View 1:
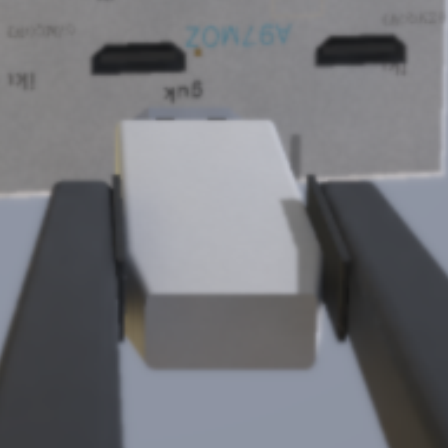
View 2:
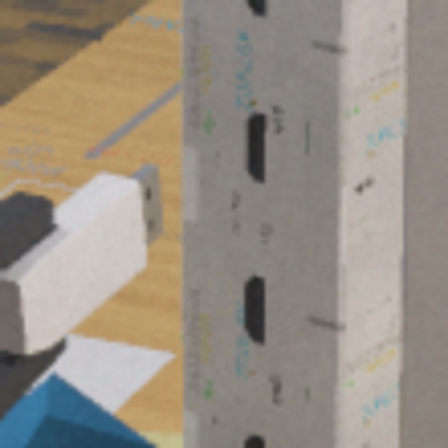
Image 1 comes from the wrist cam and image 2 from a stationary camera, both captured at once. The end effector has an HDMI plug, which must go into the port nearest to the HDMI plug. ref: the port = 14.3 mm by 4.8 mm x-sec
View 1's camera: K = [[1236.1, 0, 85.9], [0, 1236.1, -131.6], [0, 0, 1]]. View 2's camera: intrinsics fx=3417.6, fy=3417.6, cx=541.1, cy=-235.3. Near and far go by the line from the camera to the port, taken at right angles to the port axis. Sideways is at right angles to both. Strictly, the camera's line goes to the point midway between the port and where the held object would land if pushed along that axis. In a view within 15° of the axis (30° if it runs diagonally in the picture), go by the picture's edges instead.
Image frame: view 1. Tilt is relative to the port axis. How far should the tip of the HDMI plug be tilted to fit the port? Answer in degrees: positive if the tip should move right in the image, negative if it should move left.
-7°

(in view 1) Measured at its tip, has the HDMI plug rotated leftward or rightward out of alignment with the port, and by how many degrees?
Rightward, 7°

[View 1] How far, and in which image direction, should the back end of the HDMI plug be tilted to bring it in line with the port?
7° to the right

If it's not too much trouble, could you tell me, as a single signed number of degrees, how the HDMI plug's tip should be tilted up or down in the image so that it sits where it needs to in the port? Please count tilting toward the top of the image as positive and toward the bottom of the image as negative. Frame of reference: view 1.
-4°

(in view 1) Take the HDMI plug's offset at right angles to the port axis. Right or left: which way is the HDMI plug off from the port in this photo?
It's off to the right.
